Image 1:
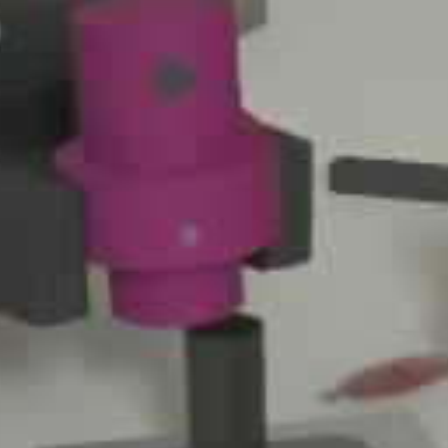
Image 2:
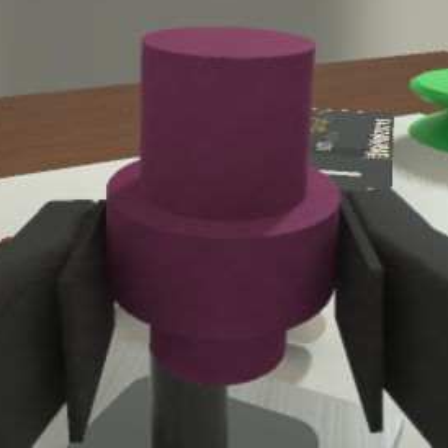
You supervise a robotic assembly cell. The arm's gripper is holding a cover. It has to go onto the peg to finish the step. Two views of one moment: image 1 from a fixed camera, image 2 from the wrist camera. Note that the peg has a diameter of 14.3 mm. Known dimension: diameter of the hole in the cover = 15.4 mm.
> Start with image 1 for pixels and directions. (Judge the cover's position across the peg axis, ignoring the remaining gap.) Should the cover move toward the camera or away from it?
toward

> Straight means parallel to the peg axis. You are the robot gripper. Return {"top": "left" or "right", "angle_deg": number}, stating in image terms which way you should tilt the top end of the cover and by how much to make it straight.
{"top": "right", "angle_deg": 3}
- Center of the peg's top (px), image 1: (223, 325)
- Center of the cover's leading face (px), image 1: (178, 305)
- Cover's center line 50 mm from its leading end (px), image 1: (153, 25)
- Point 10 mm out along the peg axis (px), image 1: (222, 271)
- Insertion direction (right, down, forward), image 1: [0.03, 0.92, 0.38]
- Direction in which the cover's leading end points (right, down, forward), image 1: [0.08, 0.92, 0.39]
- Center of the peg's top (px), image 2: (188, 342)
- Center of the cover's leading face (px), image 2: (218, 342)
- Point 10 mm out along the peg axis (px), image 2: (187, 291)
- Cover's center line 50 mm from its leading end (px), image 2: (227, 58)
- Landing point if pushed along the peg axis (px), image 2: (218, 361)
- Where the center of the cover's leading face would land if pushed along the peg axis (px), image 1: (179, 324)
